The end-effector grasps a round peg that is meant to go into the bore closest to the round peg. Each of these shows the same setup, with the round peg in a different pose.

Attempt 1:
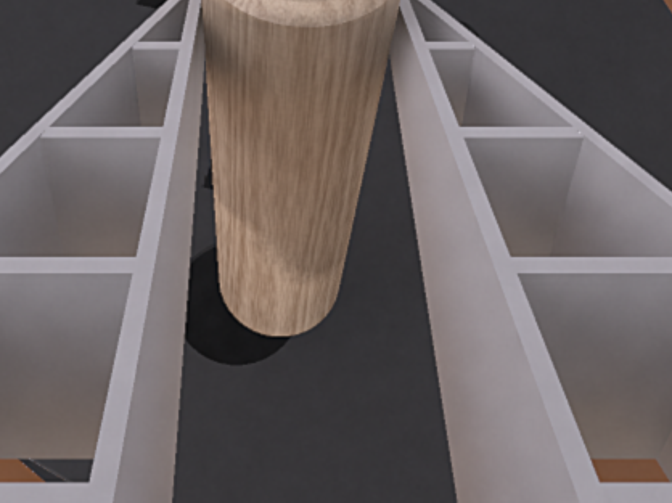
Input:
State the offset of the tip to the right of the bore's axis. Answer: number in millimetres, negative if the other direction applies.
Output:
9.2
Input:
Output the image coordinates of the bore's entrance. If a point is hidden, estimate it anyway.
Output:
(237,298)

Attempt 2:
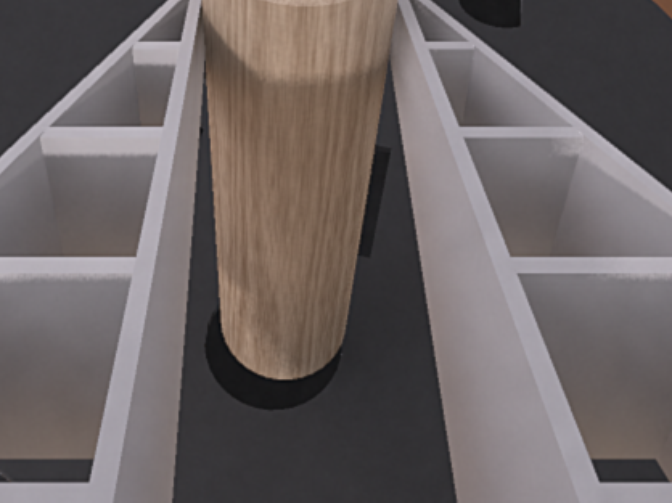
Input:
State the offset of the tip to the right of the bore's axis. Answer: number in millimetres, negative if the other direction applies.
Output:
2.1
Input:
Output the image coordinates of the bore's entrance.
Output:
(273,340)
